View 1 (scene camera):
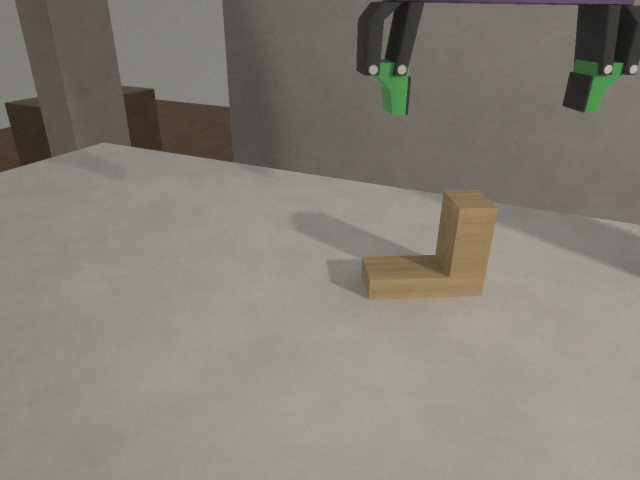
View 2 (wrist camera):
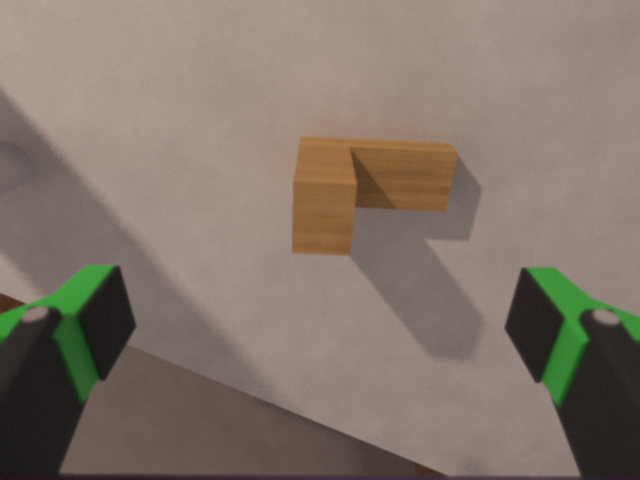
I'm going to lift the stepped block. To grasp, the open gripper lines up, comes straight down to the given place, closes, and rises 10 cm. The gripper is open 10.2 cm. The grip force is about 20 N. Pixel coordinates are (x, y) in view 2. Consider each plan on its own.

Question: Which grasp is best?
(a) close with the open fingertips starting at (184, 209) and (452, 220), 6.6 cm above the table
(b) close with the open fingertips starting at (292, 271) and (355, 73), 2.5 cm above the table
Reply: (b)

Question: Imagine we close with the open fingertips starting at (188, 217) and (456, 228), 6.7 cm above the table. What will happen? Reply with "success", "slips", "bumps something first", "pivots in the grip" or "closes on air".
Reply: closes on air

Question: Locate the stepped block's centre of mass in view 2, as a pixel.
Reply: (350, 184)

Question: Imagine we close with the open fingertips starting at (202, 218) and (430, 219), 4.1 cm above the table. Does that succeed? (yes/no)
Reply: yes

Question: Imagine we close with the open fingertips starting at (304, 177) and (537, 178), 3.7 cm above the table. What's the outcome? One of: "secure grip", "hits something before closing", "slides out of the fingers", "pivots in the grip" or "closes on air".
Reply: hits something before closing
